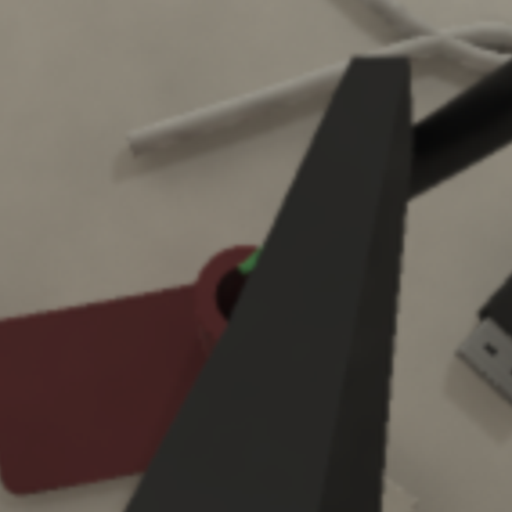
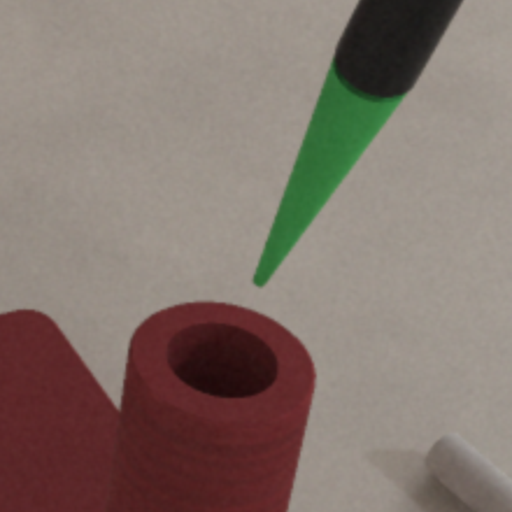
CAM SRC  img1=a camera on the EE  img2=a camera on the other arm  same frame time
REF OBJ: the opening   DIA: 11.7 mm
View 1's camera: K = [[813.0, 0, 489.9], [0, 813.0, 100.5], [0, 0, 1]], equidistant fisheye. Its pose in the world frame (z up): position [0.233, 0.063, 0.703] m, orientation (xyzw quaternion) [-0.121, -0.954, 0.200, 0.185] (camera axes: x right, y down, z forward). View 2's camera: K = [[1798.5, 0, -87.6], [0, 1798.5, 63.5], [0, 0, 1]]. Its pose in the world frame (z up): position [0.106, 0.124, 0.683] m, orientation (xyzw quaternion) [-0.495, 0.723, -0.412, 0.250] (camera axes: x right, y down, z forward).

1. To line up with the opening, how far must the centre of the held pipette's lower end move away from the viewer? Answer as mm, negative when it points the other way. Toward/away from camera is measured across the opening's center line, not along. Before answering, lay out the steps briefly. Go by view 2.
Tip at (259, 281), opening at (222, 359)
Gap along the axis ≈ 9.5 mm
Pushed straight in, it lands at (245, 351)
Its miss has a component of 12.5 px away from the viewer
Scale that way ≈ 6.24 px/mm
Offset = 12.5 / 6.24 = 2.0 mm
Final answer: -2.0

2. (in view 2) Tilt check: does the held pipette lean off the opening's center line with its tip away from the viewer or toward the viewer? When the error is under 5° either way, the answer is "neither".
away

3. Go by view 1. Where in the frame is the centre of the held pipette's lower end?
(243, 268)

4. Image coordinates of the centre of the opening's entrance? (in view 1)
(247, 296)

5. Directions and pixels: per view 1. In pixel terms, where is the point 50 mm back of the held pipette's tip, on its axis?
(403, 169)

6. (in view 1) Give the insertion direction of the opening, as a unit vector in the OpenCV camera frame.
[-0.30, 0.43, 0.85]

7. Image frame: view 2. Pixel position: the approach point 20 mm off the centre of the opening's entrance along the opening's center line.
(250, 205)

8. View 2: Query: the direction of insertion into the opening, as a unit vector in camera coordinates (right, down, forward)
[-0.05, 0.84, 0.54]

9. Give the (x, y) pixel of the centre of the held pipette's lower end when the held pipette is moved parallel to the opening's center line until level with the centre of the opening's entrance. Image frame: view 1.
(242, 281)

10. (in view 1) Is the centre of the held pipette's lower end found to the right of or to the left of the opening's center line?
left

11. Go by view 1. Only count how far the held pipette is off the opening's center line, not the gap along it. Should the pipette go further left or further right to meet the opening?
right
